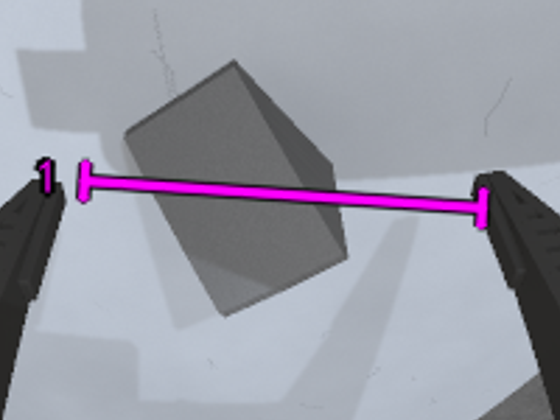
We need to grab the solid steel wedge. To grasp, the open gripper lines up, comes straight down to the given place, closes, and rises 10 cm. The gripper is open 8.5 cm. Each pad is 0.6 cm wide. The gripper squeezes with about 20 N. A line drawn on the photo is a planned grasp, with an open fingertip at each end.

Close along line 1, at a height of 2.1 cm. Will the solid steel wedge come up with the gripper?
No
